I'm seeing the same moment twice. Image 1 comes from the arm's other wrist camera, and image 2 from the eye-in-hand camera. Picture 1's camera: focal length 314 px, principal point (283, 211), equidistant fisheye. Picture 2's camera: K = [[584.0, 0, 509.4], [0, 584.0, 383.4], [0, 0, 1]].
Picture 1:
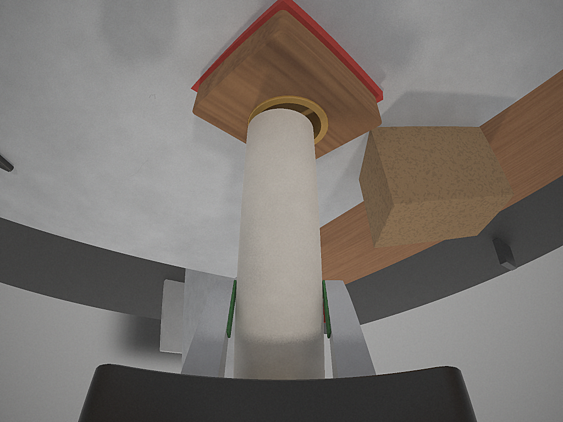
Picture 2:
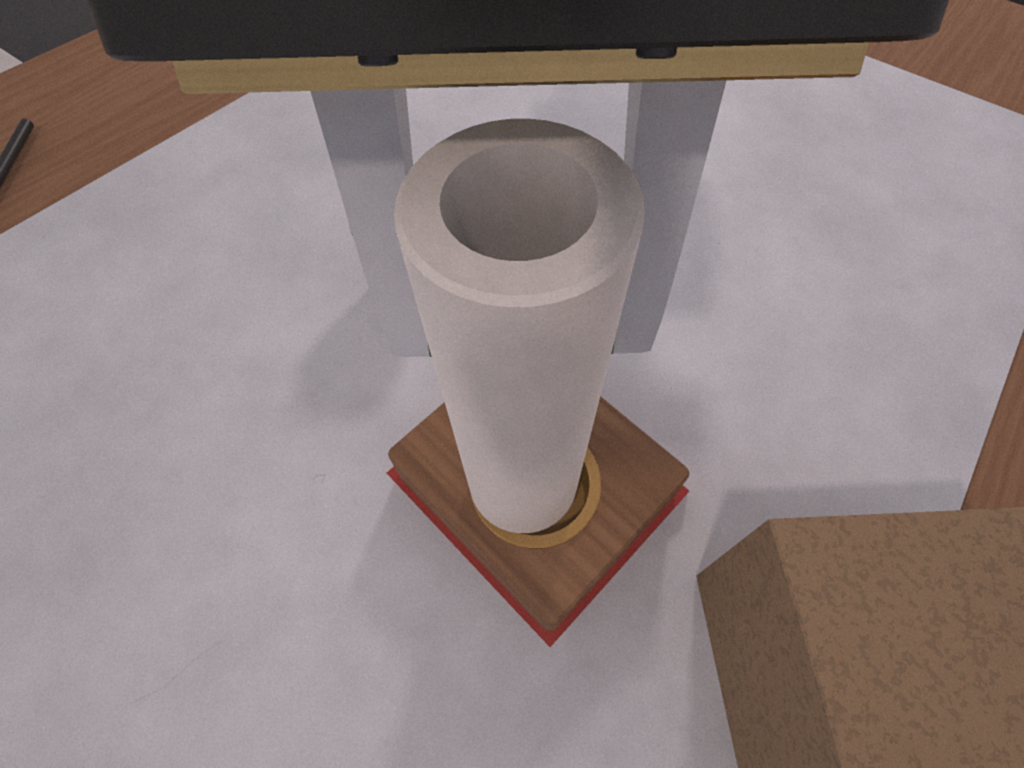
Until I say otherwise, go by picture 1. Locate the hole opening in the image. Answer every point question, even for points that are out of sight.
(288, 127)

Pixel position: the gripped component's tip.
(280, 131)

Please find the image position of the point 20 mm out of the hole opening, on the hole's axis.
(288, 156)

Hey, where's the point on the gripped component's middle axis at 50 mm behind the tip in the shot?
(279, 215)

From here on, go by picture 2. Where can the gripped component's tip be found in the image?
(523, 479)

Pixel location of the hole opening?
(535, 481)

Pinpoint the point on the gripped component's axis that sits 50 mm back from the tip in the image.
(522, 416)

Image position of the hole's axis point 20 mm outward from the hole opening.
(536, 460)

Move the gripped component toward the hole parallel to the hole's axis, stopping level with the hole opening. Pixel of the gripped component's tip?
(523, 482)

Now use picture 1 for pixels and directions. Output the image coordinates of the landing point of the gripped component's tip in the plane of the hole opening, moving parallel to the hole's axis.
(280, 127)

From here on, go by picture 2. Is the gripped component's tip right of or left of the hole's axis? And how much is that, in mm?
Left, 4 mm

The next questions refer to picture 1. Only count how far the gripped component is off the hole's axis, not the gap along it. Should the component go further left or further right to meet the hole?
right

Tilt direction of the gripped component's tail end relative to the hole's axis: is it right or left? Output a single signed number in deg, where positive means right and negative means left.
0
